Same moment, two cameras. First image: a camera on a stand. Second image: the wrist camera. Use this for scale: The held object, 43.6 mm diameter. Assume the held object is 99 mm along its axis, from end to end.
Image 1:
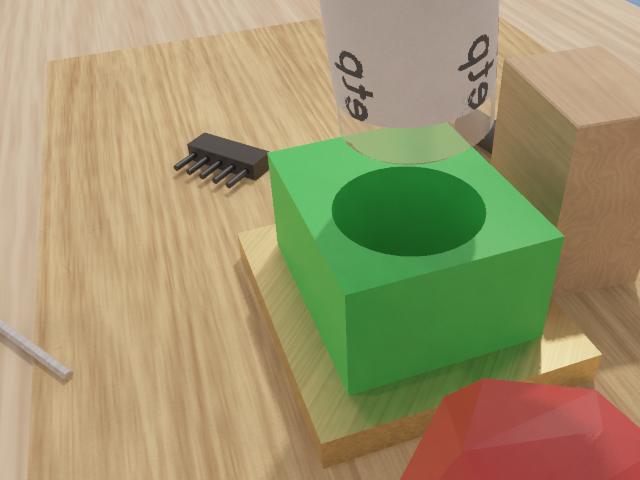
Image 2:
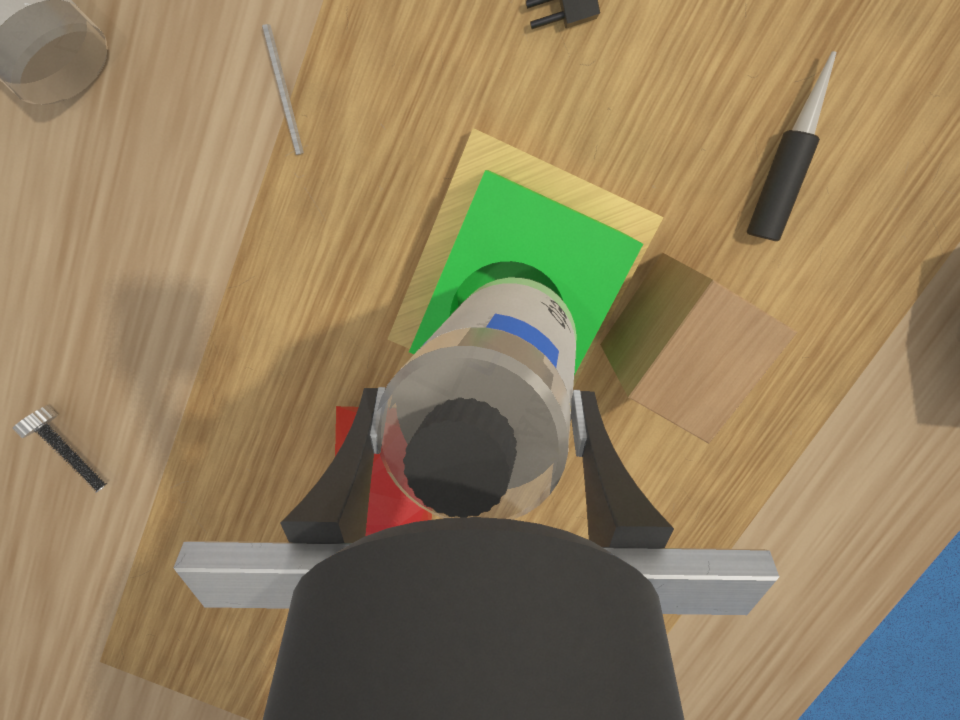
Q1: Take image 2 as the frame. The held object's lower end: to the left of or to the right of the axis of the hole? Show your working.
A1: Leading end at (514, 337), hole at (507, 319)
Gap along the axis ≈ 28.2 mm
Pushed straight in, it lands at (514, 317)
Its miss has a component of 6.5 px to the right
Scale that way ≈ 2.48 px/mm
Offset = 6.5 / 2.48 = 2.6 mm
Answer: Right
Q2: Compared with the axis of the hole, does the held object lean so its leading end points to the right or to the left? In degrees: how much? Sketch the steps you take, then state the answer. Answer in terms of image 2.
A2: Leading end at (514, 337)
50 mm back along its center line: (493, 385)
If it were straight, that would be at (517, 386)
The difference has a component of 23.8 px to the left
At about 3.61 px/mm, that's 23.8 / 3.61 = 6.6 mm
Its back end leans asin(6.6 / 50) = 8° that way, so its leading end points to the right
Answer: 8 degrees right
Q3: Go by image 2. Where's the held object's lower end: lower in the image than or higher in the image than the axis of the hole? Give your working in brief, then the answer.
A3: Leading end at (514, 337), hole at (507, 319)
Gap along the axis ≈ 28.2 mm
Pushed straight in, it lands at (514, 317)
Its miss has a component of 1.6 px toward the top of the picture
Scale that way ≈ 2.41 px/mm
Offset = 1.6 / 2.41 = 0.7 mm
Answer: Higher
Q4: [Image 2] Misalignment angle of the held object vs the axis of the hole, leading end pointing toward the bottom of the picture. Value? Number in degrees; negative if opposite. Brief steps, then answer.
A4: Leading end at (514, 337)
50 mm back along its center line: (493, 385)
If it were straight, that would be at (517, 386)
The difference has a component of 0.4 px toward the top of the picture
At about 3.38 px/mm, that's 0.4 / 3.38 = 0.1 mm
Its back end leans asin(0.1 / 50) = 0° that way
Answer: 0
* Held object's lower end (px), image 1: (415, 121)
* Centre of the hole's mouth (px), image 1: (407, 207)
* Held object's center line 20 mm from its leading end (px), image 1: (411, 58)
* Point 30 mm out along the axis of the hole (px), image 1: (411, 120)
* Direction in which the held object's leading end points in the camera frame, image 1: [0.15, 0.72, 0.68]
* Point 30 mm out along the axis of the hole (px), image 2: (507, 340)
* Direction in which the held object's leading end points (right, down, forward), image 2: [0.18, -0.31, 0.94]
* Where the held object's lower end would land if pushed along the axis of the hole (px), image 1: (412, 203)
